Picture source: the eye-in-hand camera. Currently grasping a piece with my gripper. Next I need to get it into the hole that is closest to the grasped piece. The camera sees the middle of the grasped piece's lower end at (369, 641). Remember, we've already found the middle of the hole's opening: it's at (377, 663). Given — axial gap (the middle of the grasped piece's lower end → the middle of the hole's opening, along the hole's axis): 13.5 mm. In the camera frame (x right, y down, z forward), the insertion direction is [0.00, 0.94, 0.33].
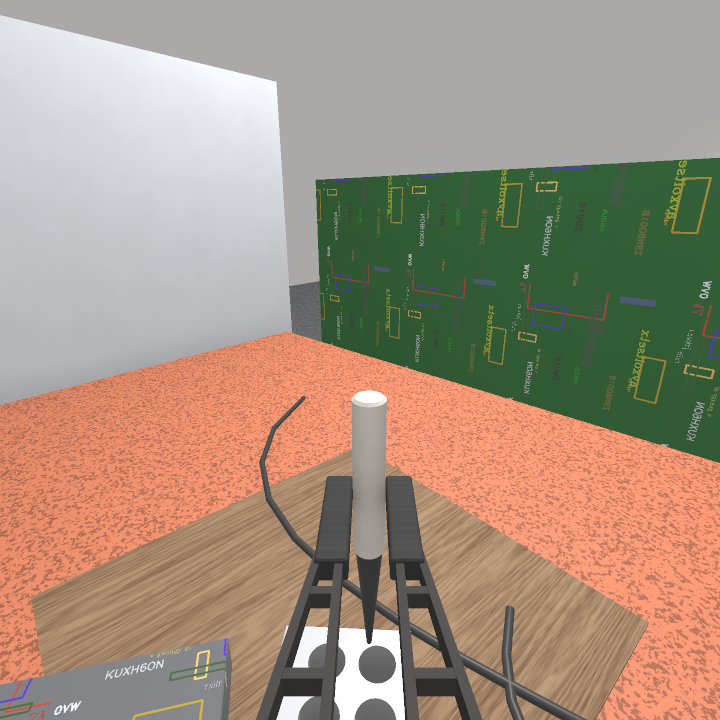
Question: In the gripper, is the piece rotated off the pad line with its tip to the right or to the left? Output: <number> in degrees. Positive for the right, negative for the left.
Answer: 0

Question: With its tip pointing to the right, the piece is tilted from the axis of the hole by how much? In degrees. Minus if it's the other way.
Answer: 0

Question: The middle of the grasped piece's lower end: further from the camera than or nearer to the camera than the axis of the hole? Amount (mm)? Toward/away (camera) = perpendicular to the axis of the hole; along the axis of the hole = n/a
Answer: Nearer, 0.3 mm

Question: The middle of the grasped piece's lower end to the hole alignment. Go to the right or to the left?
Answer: Right
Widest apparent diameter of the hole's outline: 38 px
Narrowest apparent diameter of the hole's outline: 37 px
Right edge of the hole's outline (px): (395, 664)
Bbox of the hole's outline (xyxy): [358, 645, 395, 683]
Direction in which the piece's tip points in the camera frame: [0.00, 0.94, 0.33]
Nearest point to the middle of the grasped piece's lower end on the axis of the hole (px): (377, 640)
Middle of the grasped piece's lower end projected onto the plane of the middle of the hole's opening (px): (369, 664)
